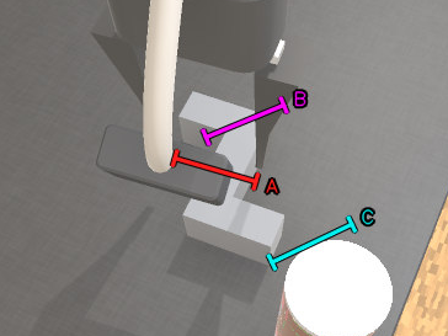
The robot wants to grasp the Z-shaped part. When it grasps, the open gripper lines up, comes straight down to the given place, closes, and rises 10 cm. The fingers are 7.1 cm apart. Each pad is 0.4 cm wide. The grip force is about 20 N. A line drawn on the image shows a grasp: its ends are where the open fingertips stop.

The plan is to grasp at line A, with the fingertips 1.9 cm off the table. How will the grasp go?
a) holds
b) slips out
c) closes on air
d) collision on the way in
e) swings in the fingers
a
